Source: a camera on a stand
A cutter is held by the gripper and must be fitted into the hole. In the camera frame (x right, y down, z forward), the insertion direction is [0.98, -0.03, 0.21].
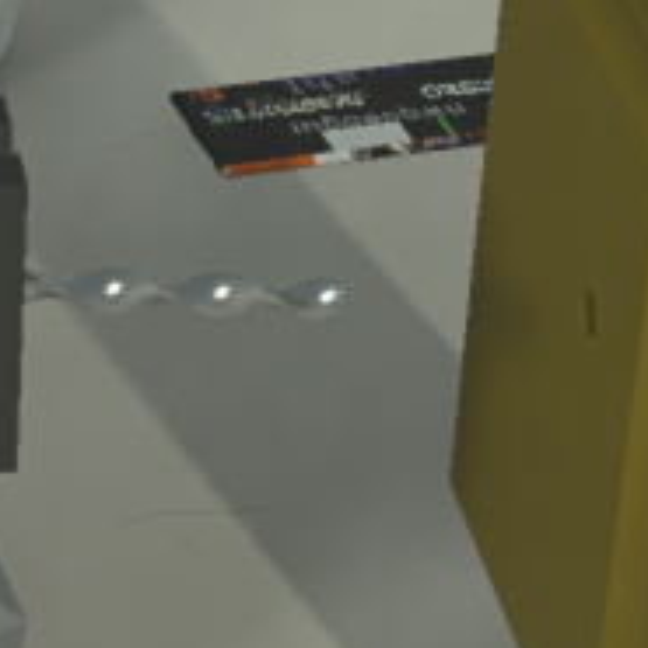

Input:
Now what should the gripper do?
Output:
Tilt the cutter's rear end 5° toward the bottom of the picture and 6° away from the viewer, pivoting on its leading end. Shift the cutter 2 mm toward the bottom of the picture and 2 mm away from the viewer. Then guide it straight in.
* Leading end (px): [338, 300]
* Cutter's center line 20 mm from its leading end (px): [62, 288]
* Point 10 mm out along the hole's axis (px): [453, 322]
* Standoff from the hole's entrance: 19 mm
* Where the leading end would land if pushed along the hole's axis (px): [592, 284]
